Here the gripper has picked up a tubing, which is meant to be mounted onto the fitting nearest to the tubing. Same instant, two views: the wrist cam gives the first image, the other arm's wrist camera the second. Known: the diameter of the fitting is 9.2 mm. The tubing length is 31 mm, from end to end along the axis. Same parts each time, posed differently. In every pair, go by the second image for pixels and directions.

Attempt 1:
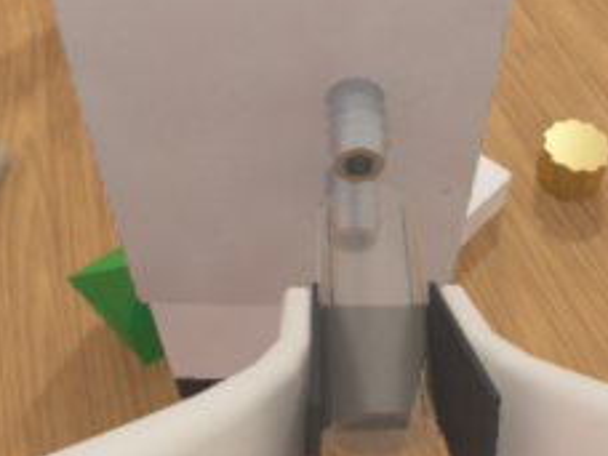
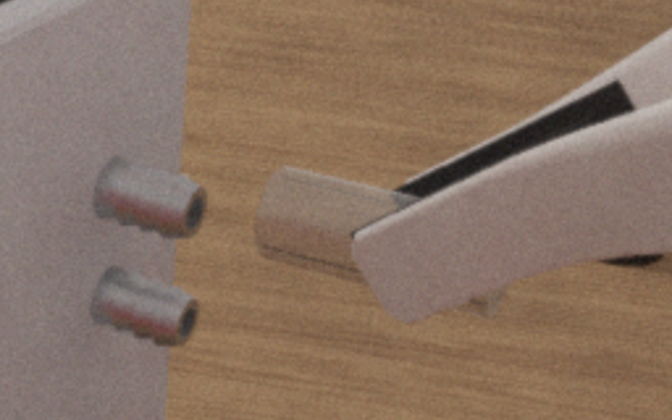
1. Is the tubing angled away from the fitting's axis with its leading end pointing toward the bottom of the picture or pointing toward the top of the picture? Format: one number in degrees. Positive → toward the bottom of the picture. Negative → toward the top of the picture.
2.5

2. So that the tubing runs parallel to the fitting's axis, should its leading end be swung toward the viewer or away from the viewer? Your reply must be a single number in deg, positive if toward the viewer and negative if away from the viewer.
1.1

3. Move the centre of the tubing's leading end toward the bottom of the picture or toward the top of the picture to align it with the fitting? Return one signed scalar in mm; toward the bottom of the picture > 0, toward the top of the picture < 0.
3.2

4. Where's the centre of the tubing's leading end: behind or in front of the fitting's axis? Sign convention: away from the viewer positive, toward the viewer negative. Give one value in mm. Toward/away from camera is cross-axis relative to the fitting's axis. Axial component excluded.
-1.6
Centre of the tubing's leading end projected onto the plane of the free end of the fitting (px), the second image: (197,189)

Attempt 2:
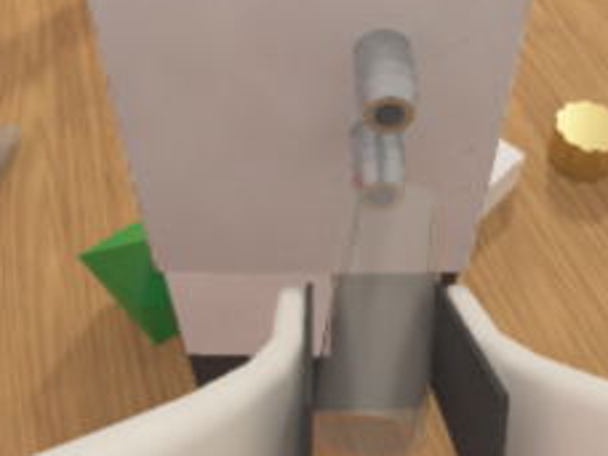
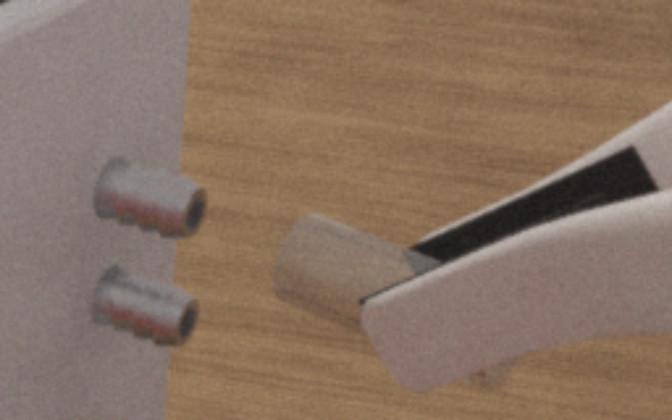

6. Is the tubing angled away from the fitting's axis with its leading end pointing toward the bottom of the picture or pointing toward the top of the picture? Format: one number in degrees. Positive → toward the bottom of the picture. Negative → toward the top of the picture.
-4.3

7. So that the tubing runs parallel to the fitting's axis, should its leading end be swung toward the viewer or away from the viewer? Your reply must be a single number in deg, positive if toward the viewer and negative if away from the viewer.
8.3

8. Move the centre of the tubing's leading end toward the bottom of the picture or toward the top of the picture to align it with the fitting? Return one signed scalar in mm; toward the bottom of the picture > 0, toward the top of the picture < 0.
-1.5

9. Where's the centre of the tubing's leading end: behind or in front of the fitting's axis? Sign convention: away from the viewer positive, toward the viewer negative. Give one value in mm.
0.8
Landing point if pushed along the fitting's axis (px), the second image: (193,225)

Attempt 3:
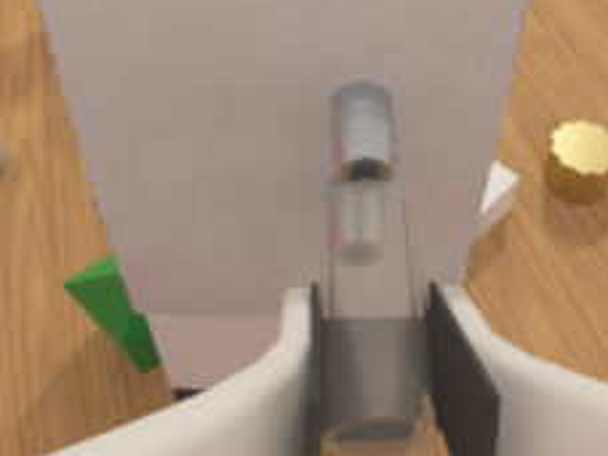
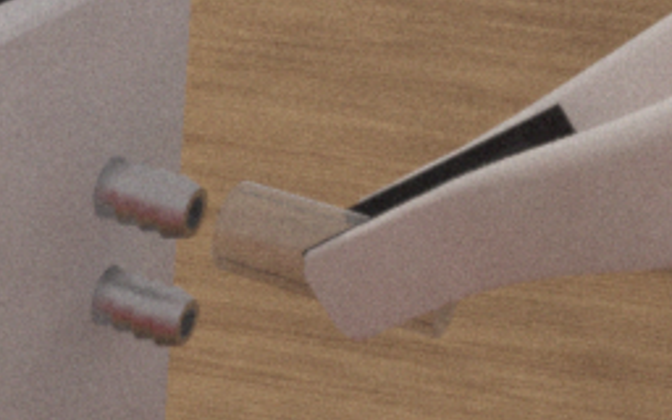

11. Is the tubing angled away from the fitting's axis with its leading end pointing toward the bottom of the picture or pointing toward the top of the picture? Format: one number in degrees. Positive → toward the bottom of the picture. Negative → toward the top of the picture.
0.0

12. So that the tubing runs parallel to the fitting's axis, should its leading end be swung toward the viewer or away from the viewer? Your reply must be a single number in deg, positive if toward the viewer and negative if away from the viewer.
0.0

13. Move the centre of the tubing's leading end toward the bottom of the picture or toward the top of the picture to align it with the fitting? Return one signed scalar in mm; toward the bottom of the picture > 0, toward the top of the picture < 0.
0.0

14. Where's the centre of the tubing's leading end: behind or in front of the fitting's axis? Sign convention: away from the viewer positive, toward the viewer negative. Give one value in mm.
0.0
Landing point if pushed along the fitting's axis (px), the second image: (195,213)

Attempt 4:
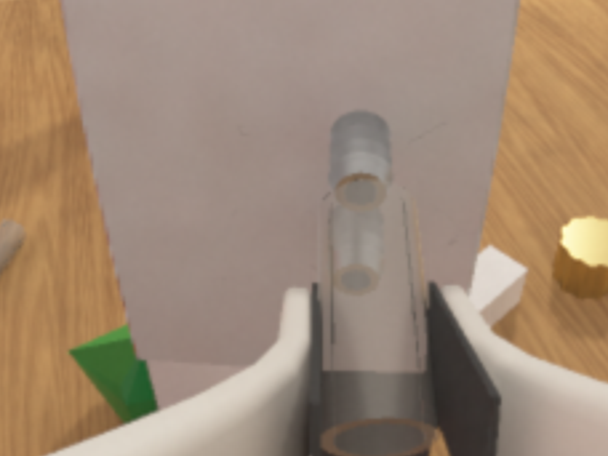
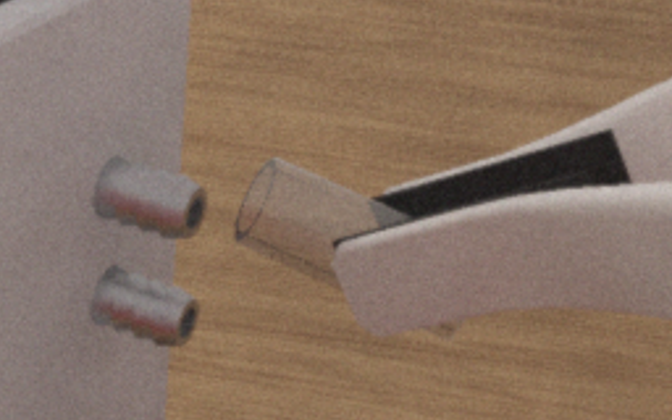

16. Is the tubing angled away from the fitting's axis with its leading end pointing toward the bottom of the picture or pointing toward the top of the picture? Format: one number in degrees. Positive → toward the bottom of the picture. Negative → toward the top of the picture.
-7.4

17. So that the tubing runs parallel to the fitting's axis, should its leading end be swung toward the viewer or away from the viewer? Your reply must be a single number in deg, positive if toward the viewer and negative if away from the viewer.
-7.0

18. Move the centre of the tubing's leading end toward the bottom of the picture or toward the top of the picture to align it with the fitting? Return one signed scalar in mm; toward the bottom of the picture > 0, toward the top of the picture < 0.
4.1

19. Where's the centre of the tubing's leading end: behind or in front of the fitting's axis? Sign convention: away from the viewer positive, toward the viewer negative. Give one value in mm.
-1.6
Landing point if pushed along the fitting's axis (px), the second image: (199,183)

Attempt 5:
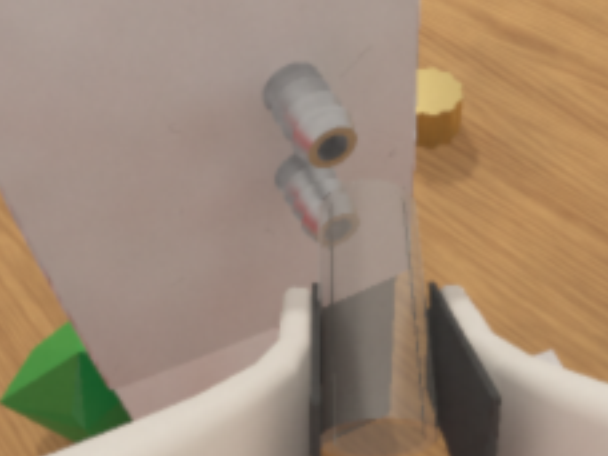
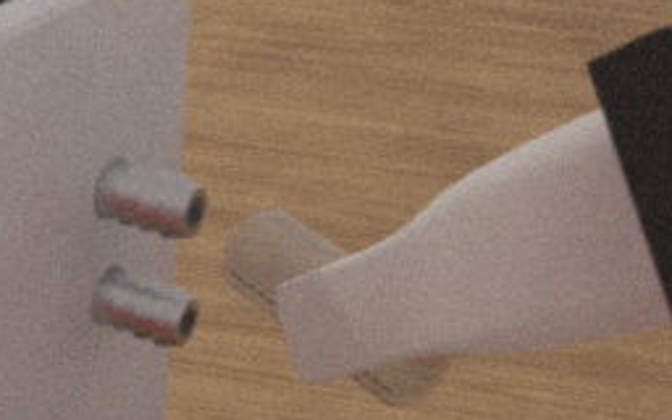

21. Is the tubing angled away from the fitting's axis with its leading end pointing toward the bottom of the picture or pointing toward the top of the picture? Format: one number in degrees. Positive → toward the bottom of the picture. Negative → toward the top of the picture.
-13.6

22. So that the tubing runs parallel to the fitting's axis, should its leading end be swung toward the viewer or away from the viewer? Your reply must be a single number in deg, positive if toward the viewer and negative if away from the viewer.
21.5

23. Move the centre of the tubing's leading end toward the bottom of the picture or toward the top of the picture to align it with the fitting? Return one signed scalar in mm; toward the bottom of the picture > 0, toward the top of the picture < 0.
-2.1

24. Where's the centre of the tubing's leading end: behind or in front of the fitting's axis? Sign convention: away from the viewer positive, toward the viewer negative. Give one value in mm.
1.2
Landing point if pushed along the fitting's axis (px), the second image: (193,229)
